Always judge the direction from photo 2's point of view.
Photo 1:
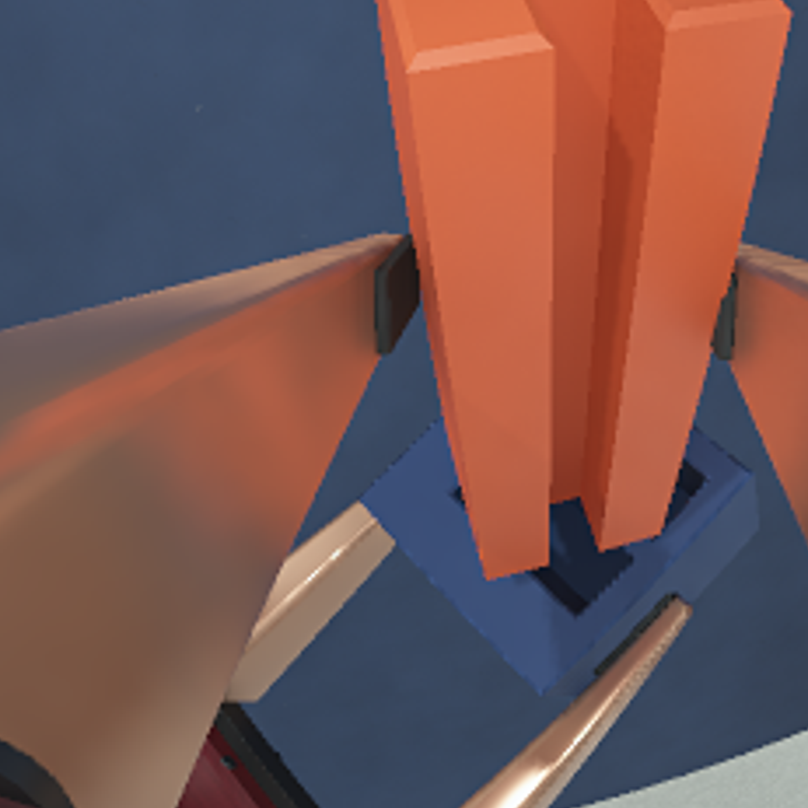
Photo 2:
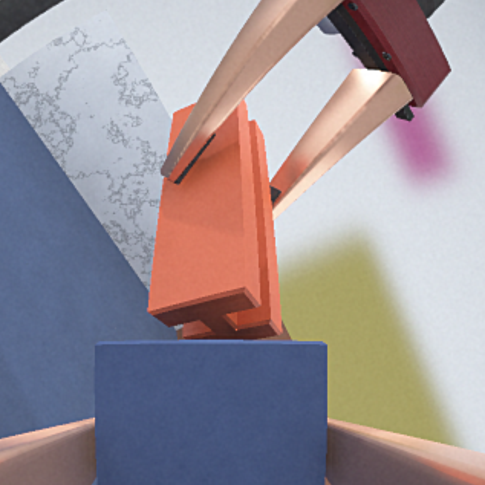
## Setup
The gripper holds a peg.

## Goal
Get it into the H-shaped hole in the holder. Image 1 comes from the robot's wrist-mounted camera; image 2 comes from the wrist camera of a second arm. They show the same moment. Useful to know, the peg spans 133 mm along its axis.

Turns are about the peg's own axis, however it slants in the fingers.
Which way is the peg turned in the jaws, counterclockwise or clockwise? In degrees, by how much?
17 deg clockwise

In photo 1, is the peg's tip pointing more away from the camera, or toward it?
away
